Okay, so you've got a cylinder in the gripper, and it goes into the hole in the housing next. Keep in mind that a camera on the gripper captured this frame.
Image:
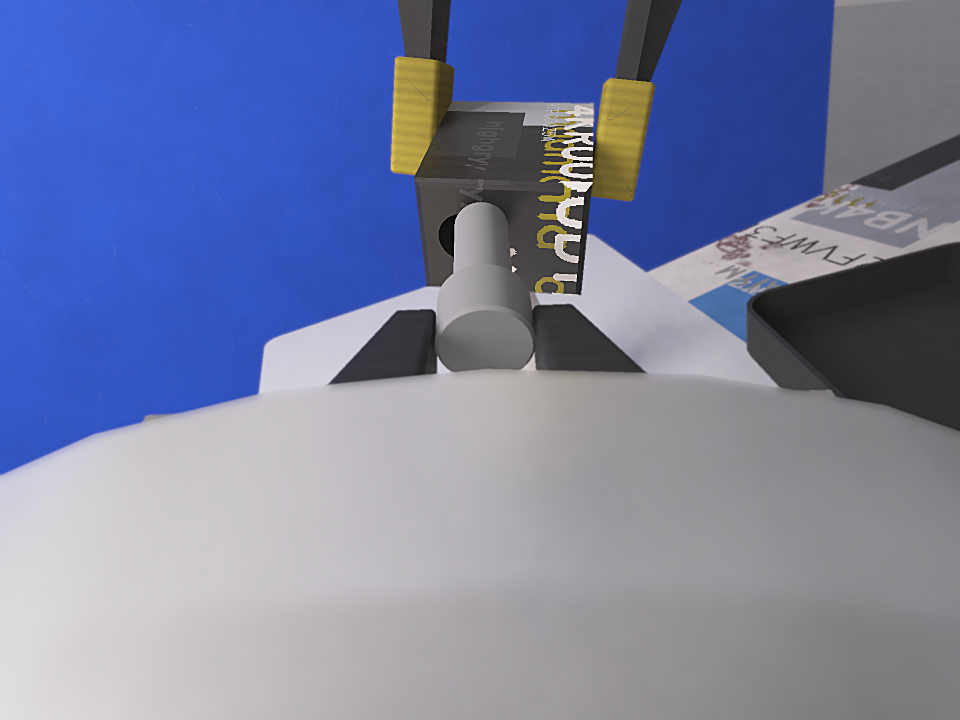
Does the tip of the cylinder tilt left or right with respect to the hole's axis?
left
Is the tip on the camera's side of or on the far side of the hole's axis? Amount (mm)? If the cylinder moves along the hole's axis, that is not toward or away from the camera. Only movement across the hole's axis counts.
camera's side, 4.4 mm
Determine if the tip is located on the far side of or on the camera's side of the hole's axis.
camera's side
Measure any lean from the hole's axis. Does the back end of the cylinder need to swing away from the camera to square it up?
Yes
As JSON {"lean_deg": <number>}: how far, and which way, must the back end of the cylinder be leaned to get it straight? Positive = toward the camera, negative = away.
{"lean_deg": -3}
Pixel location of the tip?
(481, 226)
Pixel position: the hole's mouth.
(465, 238)
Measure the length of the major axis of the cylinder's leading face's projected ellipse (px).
53 px
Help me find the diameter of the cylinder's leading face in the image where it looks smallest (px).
47 px
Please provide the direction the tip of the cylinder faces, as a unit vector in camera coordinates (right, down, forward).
[-0.02, -0.67, 0.74]
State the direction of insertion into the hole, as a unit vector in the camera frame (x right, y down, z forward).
[0.14, -0.68, 0.72]
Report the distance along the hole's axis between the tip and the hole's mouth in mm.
1.9 mm
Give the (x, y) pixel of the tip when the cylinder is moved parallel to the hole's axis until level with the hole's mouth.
(482, 221)
